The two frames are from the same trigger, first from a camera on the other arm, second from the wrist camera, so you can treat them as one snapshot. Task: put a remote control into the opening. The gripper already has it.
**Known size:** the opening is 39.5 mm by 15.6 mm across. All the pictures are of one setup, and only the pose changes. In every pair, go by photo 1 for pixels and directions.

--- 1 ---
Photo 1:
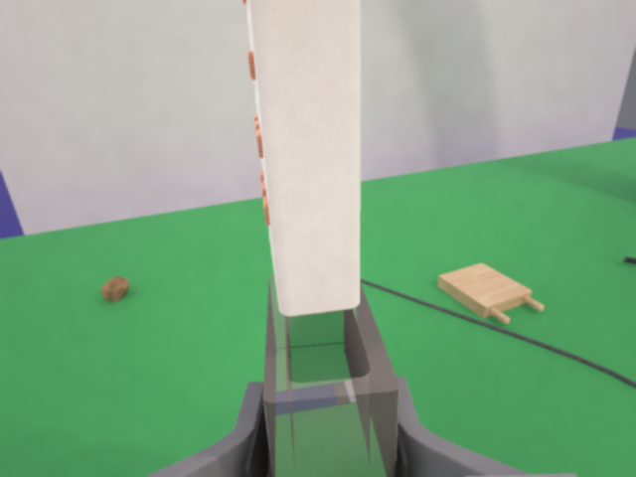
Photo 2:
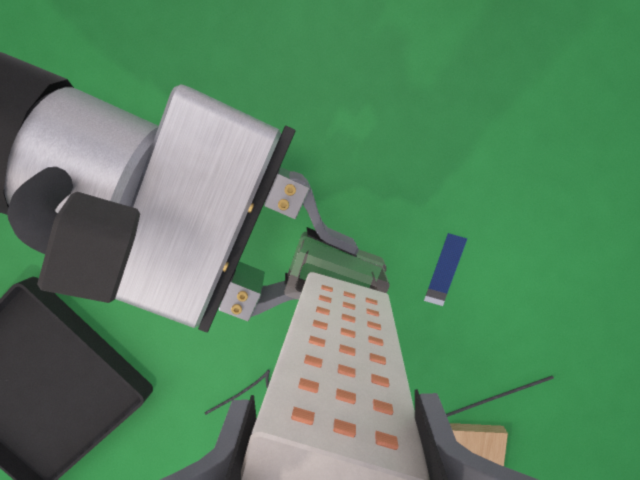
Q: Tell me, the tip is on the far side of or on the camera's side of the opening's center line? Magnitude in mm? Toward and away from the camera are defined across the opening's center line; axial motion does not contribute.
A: 3 mm to the far side
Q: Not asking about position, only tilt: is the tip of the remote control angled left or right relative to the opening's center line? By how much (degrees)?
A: 0°
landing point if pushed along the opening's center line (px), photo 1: (309, 311)
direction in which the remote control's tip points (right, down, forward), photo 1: [0.04, 0.91, 0.42]
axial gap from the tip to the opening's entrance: 12 mm

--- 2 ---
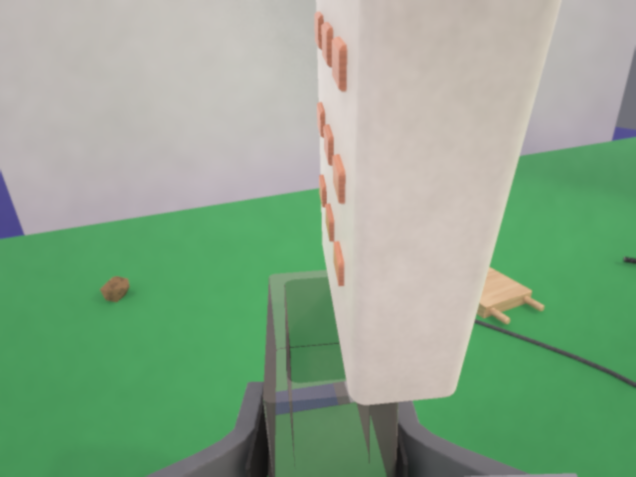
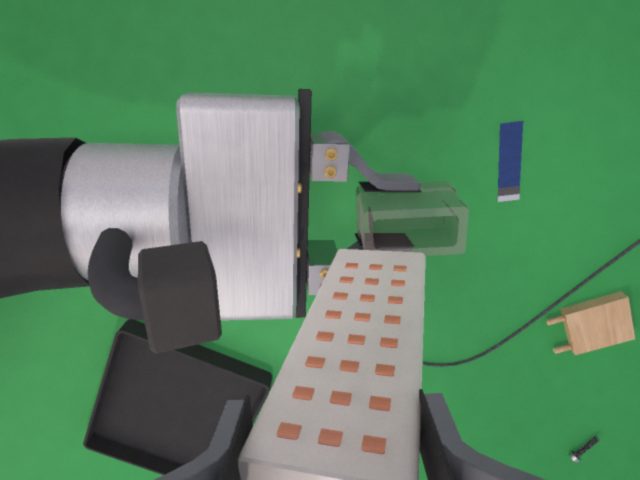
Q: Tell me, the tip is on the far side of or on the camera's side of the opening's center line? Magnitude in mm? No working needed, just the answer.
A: 17 mm to the camera's side
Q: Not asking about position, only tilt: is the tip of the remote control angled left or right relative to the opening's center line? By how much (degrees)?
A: 1° left
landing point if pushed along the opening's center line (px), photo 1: (375, 369)
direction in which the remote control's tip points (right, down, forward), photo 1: [0.03, 0.82, 0.58]
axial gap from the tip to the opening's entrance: 14 mm
